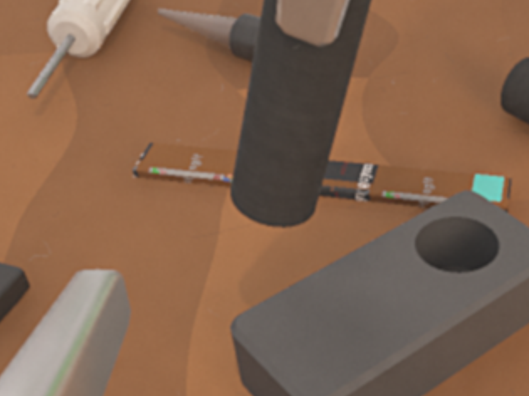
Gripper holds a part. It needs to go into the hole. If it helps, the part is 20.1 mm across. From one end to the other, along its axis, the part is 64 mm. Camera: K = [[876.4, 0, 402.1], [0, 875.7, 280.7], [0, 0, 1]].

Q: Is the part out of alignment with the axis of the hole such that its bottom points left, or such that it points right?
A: left
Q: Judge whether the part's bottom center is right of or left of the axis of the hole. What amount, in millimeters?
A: left, 44.1 mm
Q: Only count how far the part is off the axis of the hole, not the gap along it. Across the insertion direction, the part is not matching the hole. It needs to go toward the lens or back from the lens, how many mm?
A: Back from the lens, 5.7 mm.
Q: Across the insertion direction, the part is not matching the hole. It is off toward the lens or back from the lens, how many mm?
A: Toward the lens, 5.7 mm.
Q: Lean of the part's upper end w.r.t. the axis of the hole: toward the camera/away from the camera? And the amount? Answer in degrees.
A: toward, 1°
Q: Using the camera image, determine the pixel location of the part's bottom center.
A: (273, 198)
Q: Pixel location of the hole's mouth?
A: (457, 243)
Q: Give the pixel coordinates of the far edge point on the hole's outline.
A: (453, 216)
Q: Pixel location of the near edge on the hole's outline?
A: (461, 273)
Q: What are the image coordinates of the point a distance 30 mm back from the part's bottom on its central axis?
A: (297, 90)
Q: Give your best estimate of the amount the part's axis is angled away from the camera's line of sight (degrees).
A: 50°
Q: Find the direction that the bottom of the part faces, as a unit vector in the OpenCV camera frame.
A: [-0.27, 0.69, 0.68]
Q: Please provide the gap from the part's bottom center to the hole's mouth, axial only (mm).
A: 21.3 mm
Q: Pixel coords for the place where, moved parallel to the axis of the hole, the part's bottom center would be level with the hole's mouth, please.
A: (282, 265)
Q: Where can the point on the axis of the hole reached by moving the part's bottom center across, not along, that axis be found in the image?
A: (460, 177)
